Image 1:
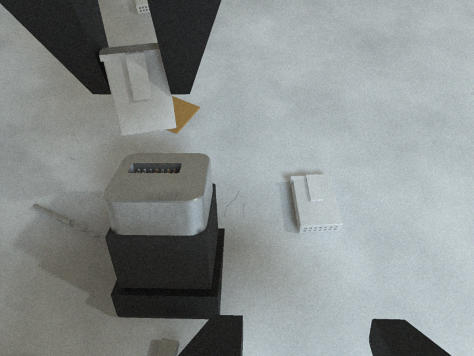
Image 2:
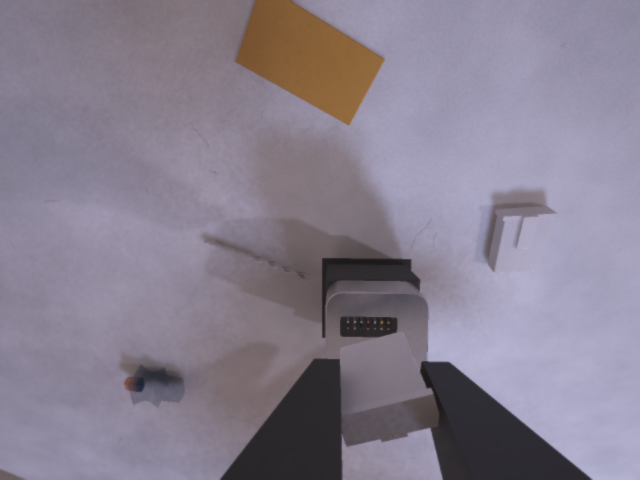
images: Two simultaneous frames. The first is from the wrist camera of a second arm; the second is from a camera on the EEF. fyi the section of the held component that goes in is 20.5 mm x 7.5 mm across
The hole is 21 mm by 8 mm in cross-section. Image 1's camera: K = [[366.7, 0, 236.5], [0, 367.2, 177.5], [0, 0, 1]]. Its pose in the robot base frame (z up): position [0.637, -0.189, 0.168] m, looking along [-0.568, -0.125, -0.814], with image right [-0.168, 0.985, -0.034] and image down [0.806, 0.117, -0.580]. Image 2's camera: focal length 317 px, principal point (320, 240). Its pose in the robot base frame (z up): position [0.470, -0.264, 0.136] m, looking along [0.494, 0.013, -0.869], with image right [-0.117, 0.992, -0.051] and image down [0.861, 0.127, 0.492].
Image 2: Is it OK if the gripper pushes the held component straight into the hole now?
Not yet. Tilt the held component's tail end 3° towards the camera, pivoting on its leading end. Turn it 18° clockwise, as seen from its tail end. Then guide it straight in.

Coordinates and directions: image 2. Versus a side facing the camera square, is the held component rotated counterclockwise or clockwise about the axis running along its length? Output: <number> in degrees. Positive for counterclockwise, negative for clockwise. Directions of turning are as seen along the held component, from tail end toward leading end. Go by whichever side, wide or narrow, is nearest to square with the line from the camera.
5

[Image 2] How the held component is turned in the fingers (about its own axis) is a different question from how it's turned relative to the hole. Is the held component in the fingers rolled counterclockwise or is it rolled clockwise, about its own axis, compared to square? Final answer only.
counterclockwise
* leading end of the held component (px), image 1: (148, 127)
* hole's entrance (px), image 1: (155, 168)
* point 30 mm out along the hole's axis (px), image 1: (143, 97)
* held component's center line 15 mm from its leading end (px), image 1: (141, 90)
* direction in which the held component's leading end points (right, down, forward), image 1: [0.03, 0.81, 0.59]
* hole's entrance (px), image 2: (368, 327)
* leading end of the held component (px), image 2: (373, 349)
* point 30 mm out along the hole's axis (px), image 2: (379, 371)
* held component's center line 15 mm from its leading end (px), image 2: (380, 379)
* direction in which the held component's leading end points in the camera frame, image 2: [0.06, -0.19, 0.98]
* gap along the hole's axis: 17.9 mm
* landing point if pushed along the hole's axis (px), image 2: (368, 326)
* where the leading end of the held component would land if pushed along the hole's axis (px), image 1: (155, 167)
